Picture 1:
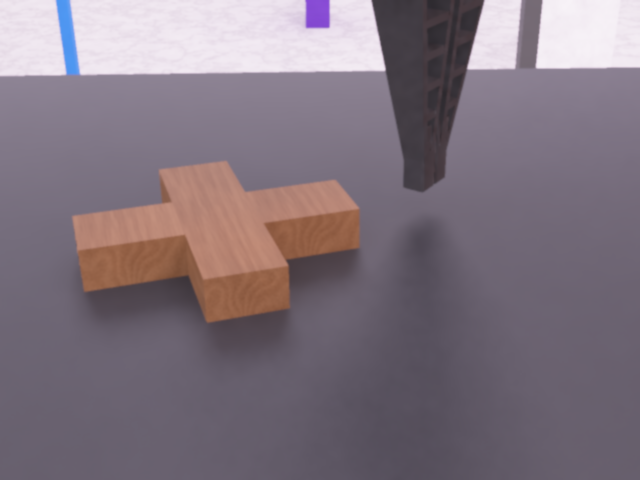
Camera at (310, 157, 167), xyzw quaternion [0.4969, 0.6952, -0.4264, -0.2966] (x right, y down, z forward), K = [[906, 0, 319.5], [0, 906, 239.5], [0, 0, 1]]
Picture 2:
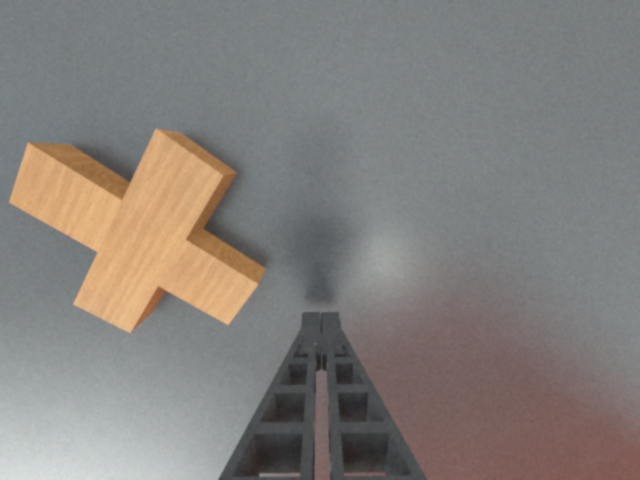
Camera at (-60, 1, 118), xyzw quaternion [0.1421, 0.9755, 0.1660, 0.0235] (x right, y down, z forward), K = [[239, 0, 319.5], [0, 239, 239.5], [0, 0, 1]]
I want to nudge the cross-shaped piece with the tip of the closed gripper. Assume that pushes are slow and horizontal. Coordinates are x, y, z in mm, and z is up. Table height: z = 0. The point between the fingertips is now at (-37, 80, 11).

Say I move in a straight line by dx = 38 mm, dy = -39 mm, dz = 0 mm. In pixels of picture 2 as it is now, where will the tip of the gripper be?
(226, 275)

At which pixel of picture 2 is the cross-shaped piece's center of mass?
(153, 239)

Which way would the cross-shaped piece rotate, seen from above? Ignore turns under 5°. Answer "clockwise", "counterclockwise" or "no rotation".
no rotation
